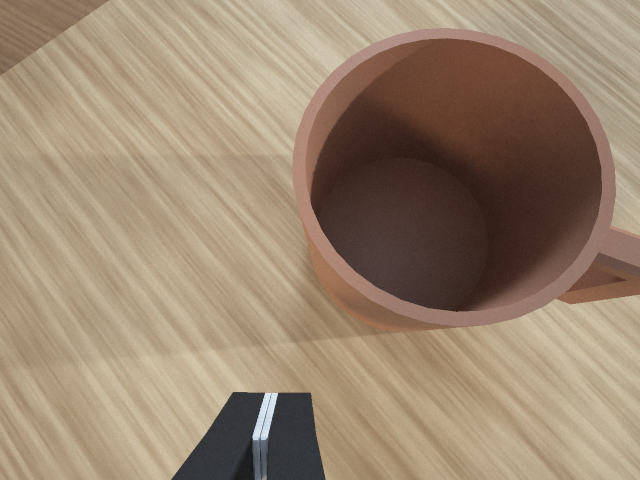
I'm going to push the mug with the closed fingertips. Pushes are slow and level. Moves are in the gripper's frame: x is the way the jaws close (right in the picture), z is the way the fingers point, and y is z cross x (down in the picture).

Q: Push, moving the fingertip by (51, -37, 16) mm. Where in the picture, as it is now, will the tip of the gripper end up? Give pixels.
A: (451, 264)

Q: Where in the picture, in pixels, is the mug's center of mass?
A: (429, 222)

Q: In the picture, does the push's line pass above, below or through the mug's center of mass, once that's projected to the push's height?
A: Below it

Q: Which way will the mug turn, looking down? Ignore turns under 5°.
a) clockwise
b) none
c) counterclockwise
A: c

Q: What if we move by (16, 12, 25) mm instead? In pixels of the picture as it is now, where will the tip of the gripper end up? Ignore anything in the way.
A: (330, 402)

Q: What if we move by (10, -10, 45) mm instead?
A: (315, 316)

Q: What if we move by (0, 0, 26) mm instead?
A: (283, 366)
